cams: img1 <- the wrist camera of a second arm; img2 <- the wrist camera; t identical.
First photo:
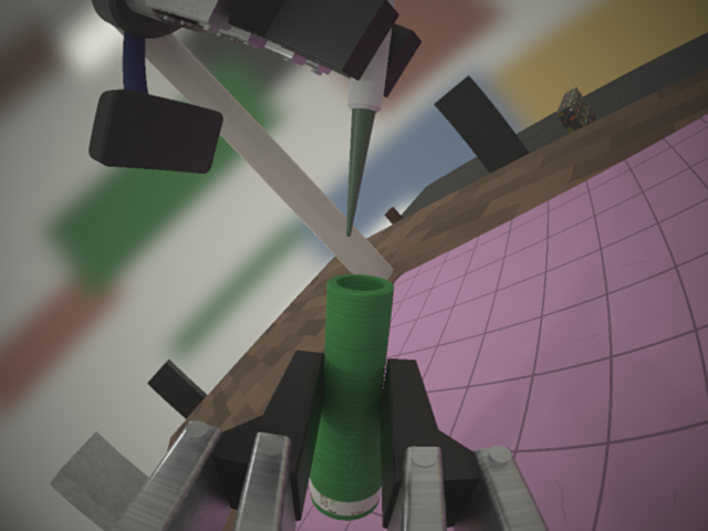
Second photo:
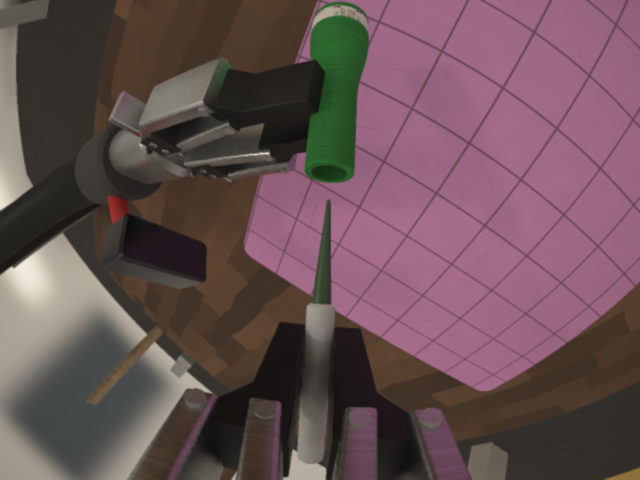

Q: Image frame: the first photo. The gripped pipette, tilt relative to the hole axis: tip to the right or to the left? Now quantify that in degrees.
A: Left, 3°
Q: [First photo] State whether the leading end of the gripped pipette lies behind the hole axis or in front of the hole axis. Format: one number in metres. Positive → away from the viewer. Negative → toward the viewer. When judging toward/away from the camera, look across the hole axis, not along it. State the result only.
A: 0.003
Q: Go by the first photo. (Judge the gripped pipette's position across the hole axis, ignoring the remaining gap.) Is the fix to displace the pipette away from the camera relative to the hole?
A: No
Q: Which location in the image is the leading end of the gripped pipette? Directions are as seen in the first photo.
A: (348, 236)
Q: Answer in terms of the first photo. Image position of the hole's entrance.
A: (360, 282)
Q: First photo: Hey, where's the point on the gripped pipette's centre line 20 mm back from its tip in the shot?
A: (357, 159)
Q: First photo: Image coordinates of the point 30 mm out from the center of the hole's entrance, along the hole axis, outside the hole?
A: (369, 165)
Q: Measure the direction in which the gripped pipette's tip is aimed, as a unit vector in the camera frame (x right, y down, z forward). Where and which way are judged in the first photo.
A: [-0.12, 0.96, 0.27]
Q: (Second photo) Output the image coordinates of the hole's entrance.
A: (329, 173)
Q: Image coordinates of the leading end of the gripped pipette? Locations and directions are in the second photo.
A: (328, 199)
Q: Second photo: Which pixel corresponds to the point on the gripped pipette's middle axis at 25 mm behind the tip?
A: (323, 279)
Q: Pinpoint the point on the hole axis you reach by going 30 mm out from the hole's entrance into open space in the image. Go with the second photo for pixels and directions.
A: (322, 259)
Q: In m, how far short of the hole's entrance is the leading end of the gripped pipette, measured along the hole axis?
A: 0.011 m
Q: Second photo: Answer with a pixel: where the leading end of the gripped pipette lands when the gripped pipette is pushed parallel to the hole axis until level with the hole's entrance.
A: (331, 167)
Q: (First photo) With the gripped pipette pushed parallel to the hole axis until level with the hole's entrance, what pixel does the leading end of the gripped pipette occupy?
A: (345, 278)
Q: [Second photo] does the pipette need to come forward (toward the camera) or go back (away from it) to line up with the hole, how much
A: back, 5 mm
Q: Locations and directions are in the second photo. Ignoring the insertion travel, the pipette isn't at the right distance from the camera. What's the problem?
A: It's too close to the camera.
